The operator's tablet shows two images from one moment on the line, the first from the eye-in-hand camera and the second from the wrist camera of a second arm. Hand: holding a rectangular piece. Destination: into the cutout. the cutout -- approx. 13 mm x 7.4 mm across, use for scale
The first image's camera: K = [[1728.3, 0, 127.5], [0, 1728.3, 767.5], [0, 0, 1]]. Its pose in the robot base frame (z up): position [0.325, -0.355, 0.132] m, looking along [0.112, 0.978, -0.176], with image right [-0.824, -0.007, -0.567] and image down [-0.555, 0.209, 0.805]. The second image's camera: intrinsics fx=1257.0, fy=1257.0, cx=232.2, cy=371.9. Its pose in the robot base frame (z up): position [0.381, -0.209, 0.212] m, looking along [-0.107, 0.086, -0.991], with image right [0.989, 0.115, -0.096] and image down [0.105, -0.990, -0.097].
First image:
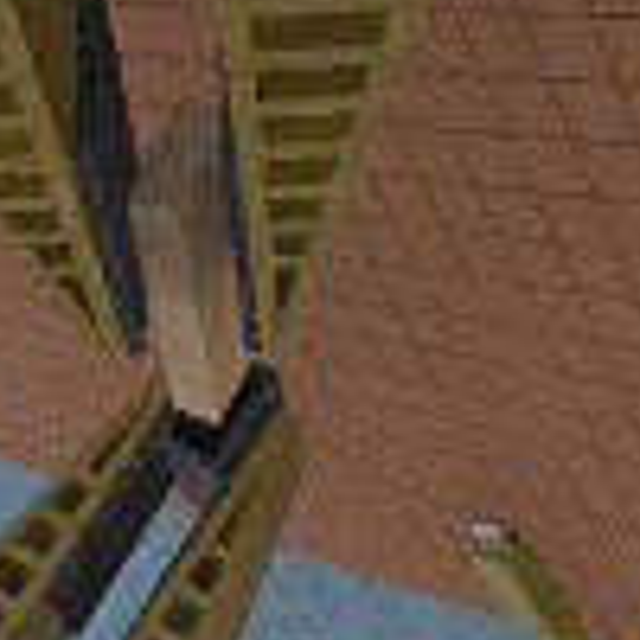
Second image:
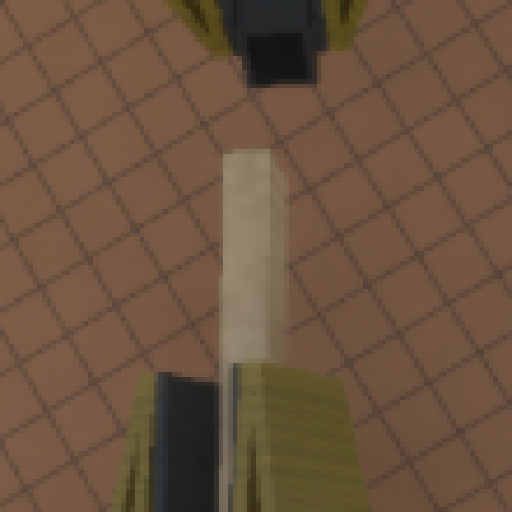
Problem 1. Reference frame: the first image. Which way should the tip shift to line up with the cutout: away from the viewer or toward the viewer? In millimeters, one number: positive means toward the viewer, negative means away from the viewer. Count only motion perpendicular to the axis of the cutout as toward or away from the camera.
-2
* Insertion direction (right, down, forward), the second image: [0.01, -0.97, 0.26]
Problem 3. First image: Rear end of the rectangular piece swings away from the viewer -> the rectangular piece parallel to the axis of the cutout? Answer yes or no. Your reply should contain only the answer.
No
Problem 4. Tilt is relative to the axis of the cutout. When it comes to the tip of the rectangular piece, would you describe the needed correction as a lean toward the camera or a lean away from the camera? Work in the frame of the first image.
Away
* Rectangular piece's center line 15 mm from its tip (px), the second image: [254, 277]
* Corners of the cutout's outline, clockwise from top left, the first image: [217, 348], [267, 374], [214, 463], [164, 436]
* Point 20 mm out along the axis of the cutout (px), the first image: [193, 345]
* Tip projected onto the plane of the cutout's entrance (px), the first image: [232, 418]
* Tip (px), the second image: [255, 163]
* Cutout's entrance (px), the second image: [278, 59]
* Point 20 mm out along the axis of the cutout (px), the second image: [277, 200]
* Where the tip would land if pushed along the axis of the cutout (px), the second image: [256, 58]
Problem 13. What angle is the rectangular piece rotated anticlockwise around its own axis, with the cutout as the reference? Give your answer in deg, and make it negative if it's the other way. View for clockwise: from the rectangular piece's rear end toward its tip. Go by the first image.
5
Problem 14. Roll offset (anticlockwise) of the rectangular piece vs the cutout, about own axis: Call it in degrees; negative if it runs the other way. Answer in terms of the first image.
5
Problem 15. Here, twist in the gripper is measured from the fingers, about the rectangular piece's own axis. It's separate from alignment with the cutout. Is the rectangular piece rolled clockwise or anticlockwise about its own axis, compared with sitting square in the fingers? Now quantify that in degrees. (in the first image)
26° clockwise
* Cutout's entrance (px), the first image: [215, 405]
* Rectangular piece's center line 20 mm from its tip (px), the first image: [203, 292]
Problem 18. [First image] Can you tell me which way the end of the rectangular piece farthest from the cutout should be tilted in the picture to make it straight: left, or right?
Left
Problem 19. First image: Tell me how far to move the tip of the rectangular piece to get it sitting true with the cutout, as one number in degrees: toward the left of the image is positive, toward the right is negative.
-4°
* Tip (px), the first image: [217, 375]
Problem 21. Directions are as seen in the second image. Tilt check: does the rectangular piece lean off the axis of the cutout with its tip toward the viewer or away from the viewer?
Toward
